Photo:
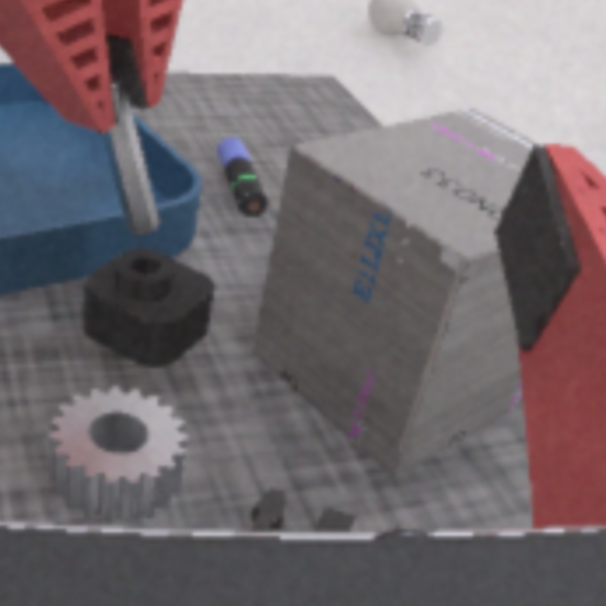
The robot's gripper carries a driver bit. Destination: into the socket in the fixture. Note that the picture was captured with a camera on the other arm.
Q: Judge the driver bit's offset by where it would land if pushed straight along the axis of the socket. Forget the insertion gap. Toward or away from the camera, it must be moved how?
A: Away from the camera
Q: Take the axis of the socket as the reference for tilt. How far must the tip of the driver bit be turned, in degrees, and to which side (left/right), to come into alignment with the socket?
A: 18 degrees, left
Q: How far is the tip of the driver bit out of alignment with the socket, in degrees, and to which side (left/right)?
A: 18 degrees, right
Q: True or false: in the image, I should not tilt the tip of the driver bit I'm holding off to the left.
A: False
